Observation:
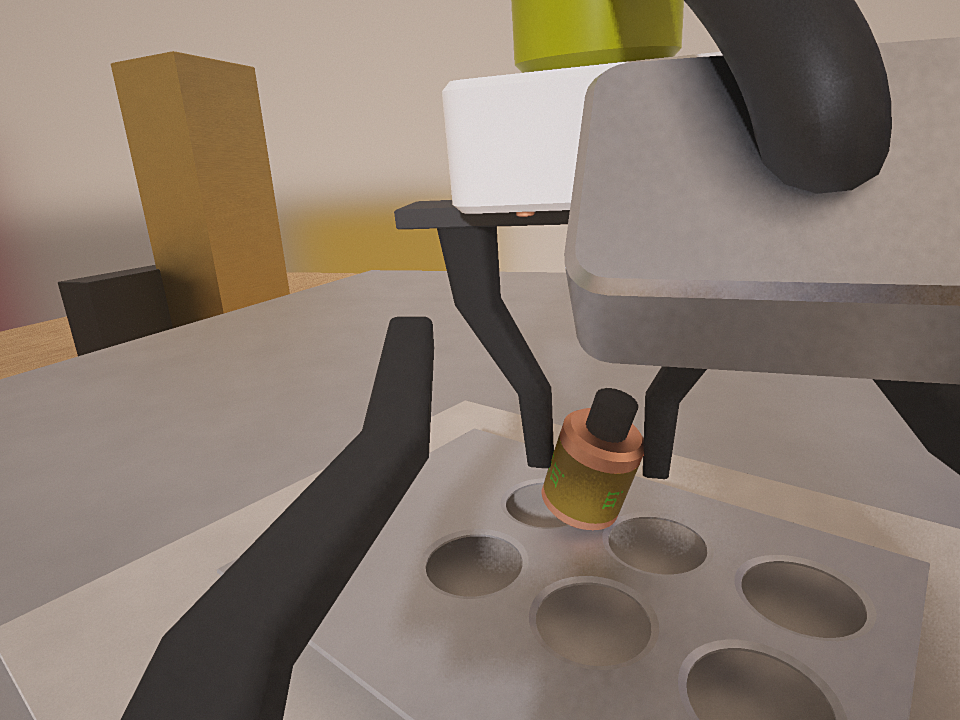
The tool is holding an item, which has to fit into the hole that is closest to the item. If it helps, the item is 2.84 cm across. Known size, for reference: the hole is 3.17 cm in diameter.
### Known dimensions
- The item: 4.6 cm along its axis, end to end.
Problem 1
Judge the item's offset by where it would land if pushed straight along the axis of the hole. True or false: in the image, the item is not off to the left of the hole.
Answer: True
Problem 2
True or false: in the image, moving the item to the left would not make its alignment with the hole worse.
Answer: True
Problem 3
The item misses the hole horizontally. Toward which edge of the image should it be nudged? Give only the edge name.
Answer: left
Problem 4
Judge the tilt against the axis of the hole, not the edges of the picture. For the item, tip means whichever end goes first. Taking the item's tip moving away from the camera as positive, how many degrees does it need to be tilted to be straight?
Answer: -10°
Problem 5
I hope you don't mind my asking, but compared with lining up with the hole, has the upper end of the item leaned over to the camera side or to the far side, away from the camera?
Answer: Camera side
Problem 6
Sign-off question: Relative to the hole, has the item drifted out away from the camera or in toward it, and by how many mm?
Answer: In toward the camera, 8 mm
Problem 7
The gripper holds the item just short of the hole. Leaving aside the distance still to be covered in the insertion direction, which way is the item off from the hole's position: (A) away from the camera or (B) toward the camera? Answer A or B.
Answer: B
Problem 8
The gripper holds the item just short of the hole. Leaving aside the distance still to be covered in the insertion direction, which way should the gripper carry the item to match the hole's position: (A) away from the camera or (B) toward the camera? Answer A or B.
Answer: A
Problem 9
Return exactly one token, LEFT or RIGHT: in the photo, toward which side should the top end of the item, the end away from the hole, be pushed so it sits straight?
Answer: LEFT
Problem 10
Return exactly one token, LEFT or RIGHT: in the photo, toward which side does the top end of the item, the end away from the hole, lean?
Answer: RIGHT
